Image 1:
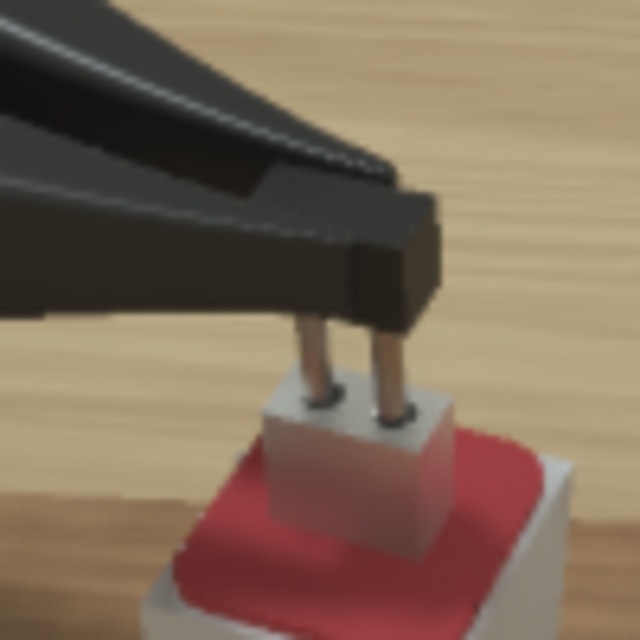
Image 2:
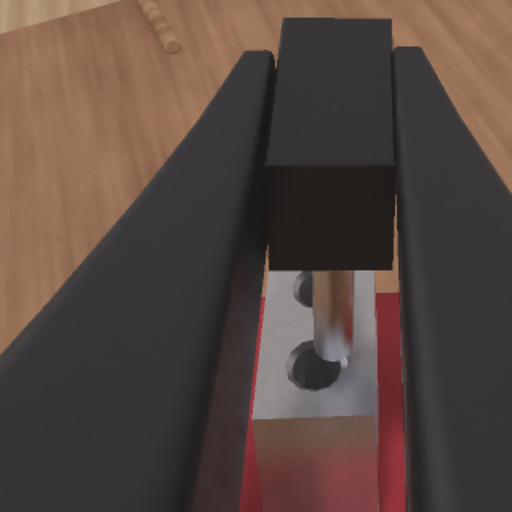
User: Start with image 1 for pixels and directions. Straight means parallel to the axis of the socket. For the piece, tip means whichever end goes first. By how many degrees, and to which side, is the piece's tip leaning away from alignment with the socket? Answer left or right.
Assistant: 2 degrees, right

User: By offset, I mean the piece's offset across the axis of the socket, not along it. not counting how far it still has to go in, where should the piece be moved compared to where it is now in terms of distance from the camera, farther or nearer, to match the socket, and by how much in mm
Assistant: farther, 2.2 mm

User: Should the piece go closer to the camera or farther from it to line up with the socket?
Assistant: Farther

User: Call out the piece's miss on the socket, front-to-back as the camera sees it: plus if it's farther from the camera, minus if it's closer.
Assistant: -2.2 mm
